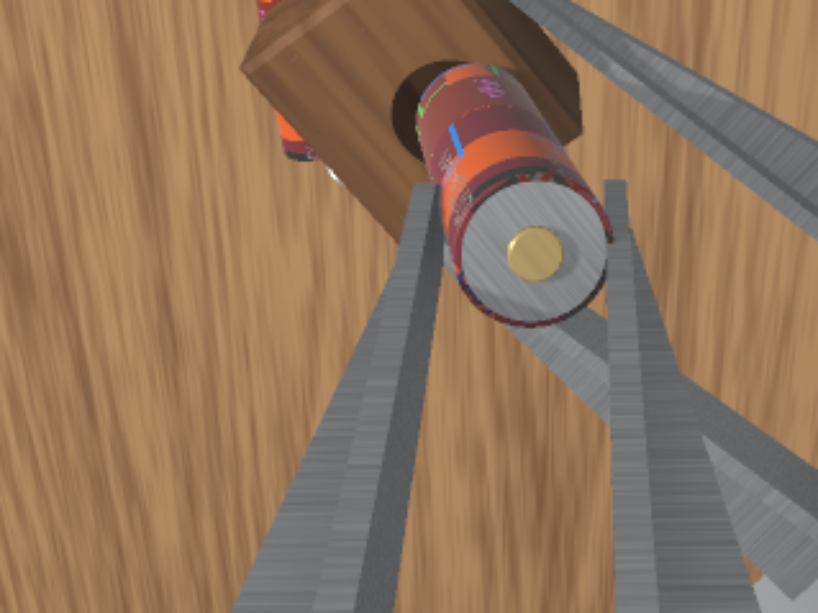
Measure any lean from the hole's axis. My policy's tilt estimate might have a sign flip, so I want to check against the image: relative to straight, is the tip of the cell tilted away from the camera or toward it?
The tip is tilted away from the camera.
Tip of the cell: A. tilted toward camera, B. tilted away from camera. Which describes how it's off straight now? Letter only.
B
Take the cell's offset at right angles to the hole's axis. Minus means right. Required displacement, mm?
3.8 mm
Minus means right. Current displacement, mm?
-3.8 mm
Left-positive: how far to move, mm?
3.8 mm
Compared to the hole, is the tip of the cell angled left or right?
Left.
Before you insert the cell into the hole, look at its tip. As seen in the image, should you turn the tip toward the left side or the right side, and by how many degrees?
The right side, 6.7 degrees
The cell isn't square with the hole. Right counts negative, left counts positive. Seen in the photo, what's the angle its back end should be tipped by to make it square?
6.7°
